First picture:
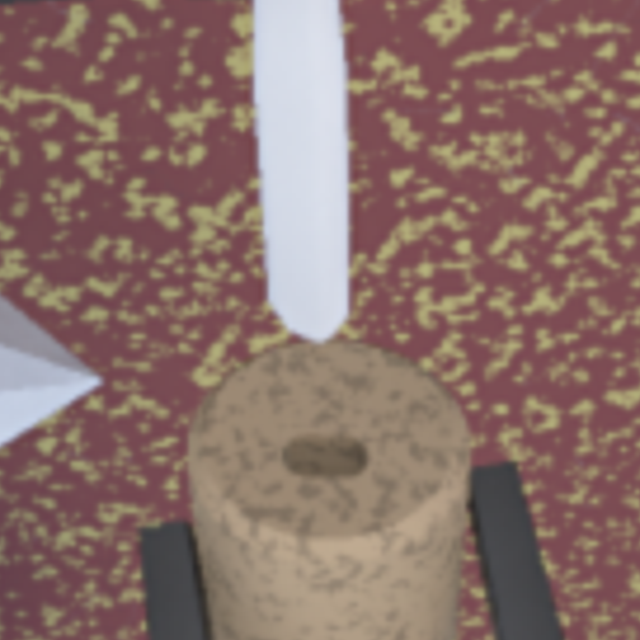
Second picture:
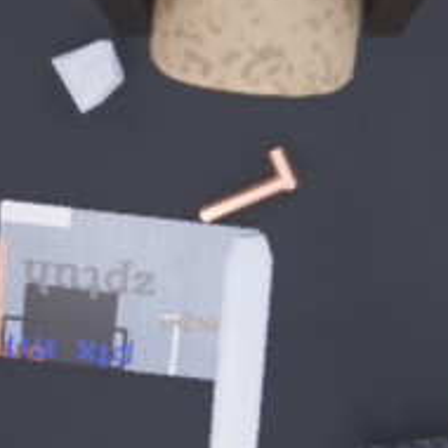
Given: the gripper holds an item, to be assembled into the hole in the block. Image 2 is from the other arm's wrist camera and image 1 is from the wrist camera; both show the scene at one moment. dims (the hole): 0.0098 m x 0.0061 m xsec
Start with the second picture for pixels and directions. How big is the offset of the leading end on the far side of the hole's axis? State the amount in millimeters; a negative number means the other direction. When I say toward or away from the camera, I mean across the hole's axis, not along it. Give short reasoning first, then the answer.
The second picture: leading end at (250, 235), hole at (255, 79)
The first picture: leading end at (310, 326), hole at (325, 456)
Let g be the gap along the axis, d the offset away from the second picture's camera, and s the offset to the right in the second picture
s ≈ 1.7 mm
In the second picture it looks 24.8 mm out along the axis: 0.99 g - 0.17 d = 24.8
In the first picture it looks 12.9 mm out along the axis: 0.61 g + 0.78 d - 0.12 s = 12.9
Solving: g = 24.6 mm, d = -2.5 mm
So: -2.5
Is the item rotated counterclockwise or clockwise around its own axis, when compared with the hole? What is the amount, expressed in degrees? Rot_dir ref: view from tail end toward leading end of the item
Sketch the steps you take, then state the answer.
Across its leading end, its midline runs from (237, 236) to (262, 234)
Matched to the hole, that would run from (235, 234) to (265, 235)
So it's rolled about 22° clockwise
So: 22° clockwise
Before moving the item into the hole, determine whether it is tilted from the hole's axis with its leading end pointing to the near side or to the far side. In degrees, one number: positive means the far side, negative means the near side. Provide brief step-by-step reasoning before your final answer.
Leading end at (250, 235)
30 mm back along its center line: (236, 408)
If it were straight, that would be at (233, 400)
The difference has a component of 7.6 px to the near side
At about 3.05 px/mm, that's 7.6 / 3.05 = 2.5 mm
Its tail end leans asin(2.5 / 30) = 5° that way, so its leading end points to the far side
So: +5
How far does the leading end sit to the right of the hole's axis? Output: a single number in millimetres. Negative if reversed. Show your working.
Leading end at (250, 235), hole at (255, 79)
Gap along the axis ≈ 24.7 mm
Pushed straight in, it lands at (265, 83)
Its miss has a component of 10.9 px right
Scale that way ≈ 6.48 px/mm
Offset = 10.9 / 6.48 = 1.7 mm
So: +1.7
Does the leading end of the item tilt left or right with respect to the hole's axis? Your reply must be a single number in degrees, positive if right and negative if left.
-1
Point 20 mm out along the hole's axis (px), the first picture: (323, 336)
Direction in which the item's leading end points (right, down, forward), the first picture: [0.04, 0.61, 0.79]
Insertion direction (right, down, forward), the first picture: [0.03, 0.68, 0.73]
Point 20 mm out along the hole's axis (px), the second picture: (243, 201)
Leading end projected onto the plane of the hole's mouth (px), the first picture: (313, 475)
